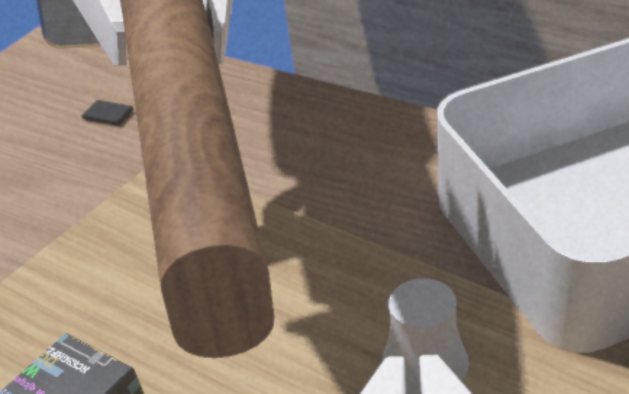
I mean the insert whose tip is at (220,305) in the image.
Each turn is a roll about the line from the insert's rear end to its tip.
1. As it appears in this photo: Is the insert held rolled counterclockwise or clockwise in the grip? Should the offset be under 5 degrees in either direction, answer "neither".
counterclockwise

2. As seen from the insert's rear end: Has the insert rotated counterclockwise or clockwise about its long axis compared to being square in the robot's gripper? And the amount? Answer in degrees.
9 degrees clockwise

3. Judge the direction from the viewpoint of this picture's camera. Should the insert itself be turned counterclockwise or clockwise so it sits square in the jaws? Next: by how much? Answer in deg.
9 degrees clockwise

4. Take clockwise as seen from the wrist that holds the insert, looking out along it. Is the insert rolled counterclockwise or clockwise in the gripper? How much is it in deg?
9 degrees clockwise
